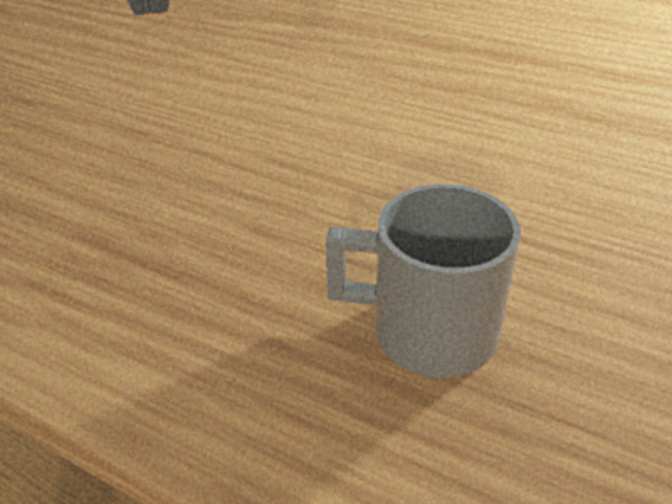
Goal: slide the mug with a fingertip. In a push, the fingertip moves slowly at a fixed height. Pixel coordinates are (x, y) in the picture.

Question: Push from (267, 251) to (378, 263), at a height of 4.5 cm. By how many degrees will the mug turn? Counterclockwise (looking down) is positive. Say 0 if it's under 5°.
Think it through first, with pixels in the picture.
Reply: In the picture, it goes mostly right.
The center of mass is at (430, 286). Projected to the push's height, it's at (431, 271).
The push's line passes through the center of mass.
Pushing right, through the center of mass, slides it with almost no turn.
Answer: 0
